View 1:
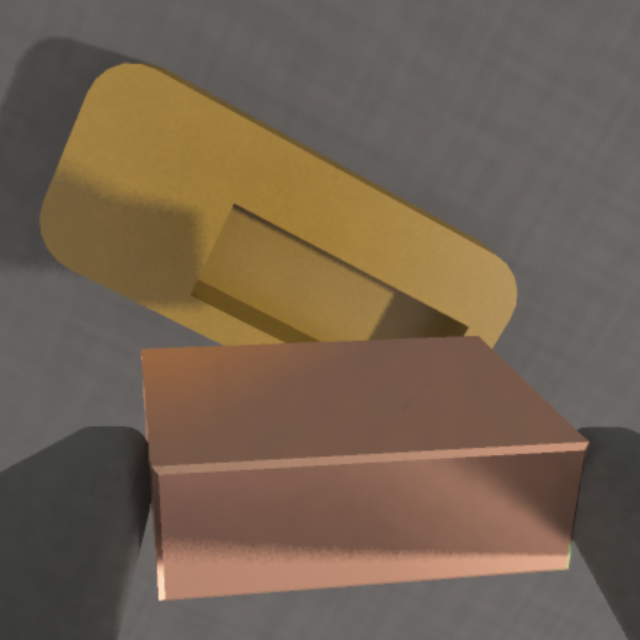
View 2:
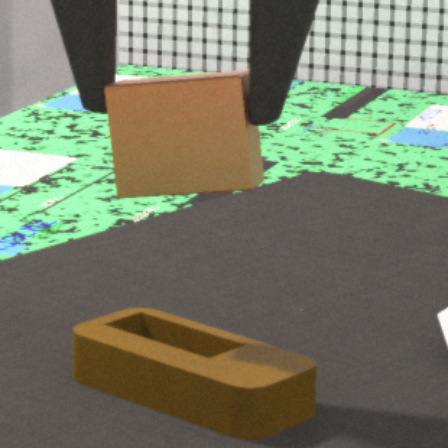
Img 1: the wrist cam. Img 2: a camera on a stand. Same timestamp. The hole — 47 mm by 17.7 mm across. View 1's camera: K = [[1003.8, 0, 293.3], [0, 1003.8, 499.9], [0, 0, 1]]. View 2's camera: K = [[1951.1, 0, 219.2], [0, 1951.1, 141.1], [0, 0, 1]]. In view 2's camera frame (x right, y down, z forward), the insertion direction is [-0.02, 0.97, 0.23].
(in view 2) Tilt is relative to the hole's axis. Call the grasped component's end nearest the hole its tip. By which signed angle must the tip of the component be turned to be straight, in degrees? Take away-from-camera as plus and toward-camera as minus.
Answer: +6°

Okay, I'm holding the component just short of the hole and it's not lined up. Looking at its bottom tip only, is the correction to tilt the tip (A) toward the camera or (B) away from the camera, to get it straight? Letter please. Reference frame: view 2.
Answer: B

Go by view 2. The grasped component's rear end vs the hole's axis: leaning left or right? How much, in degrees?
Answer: Left, 7°

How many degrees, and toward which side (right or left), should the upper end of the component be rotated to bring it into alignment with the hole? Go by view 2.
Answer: 7° to the right

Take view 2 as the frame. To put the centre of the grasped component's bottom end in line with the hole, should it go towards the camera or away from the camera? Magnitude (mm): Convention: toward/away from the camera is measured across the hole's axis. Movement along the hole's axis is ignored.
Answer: Away, 1.1 mm

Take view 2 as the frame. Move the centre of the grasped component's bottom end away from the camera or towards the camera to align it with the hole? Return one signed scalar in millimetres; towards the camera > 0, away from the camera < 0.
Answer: -1.1

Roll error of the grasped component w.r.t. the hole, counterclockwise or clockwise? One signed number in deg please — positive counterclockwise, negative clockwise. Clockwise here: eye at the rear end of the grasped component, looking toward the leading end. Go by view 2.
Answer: 27

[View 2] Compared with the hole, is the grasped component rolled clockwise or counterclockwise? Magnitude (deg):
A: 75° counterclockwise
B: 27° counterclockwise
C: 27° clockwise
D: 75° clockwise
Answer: B
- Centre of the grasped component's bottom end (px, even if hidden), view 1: (311, 395)
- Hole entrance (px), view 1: (330, 311)
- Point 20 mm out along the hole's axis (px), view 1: (337, 339)
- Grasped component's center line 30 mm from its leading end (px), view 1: (361, 496)
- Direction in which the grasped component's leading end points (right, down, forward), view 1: [-0.16, -0.45, 0.88]
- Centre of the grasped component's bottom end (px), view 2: (191, 190)
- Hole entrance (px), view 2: (173, 334)
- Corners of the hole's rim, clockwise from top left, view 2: (103, 324), (140, 312), (246, 344), (209, 358)
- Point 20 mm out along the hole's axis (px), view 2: (174, 275)
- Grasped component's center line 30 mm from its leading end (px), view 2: (180, 97)
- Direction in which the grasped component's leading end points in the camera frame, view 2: [0.11, 0.99, 0.13]
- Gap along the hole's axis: 48.5 mm
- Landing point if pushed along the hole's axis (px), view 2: (189, 335)
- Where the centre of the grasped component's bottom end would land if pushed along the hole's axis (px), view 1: (302, 312)

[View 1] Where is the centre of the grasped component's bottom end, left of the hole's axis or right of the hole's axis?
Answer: Left

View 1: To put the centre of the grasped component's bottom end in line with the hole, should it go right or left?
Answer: Right
